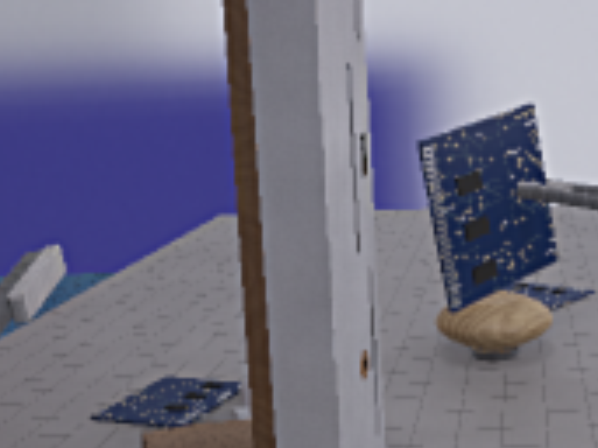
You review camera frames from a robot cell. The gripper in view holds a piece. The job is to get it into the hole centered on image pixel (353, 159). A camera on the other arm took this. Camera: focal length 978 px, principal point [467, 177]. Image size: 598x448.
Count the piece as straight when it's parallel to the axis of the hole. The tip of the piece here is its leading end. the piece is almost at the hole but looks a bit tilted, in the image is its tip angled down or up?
its tip is angled down.

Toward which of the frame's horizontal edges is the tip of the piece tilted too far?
Toward the bottom edge

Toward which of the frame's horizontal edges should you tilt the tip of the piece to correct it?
Toward the top edge

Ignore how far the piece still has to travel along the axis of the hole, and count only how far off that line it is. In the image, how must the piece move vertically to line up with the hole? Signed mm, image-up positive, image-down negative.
+20.6 mm

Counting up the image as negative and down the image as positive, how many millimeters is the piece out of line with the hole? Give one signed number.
+20.6 mm

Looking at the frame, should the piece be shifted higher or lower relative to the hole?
Higher

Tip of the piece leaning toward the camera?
Yes
